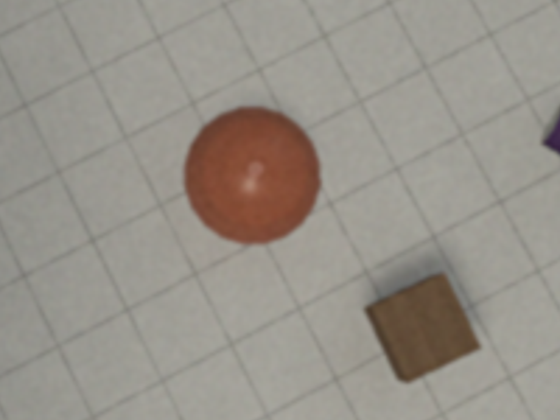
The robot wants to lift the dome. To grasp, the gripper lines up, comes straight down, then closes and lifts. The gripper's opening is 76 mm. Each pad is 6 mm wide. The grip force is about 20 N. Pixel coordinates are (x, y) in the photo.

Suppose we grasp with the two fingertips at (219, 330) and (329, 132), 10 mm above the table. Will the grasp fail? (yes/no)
yes
